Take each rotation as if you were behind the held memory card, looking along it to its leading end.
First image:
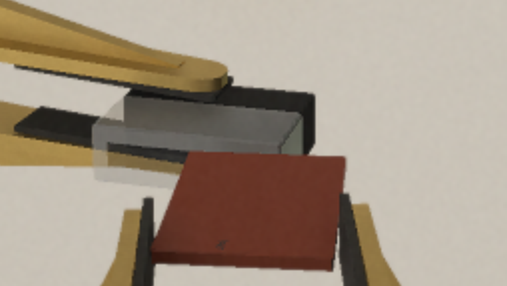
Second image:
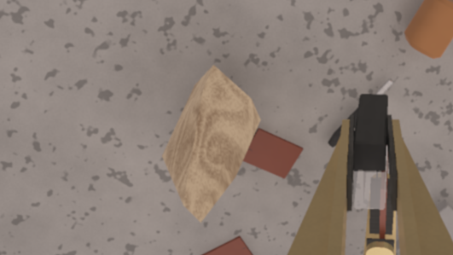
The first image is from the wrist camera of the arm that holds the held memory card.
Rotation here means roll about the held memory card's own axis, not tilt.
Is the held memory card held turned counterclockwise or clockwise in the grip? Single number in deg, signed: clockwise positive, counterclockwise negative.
0.1
